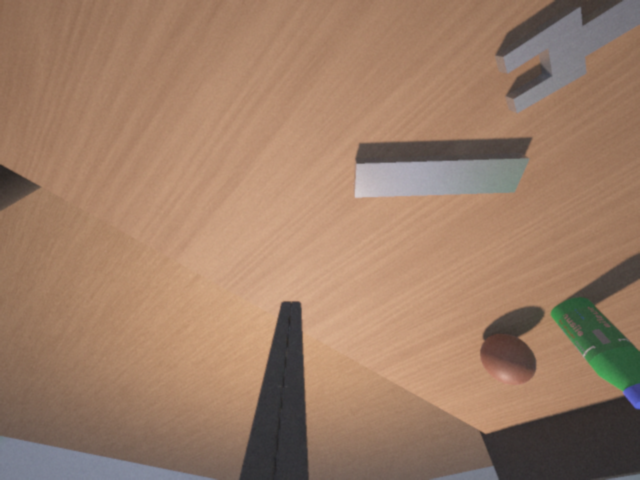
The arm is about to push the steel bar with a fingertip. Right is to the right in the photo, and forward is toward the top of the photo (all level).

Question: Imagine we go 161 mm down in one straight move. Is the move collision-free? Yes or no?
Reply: No
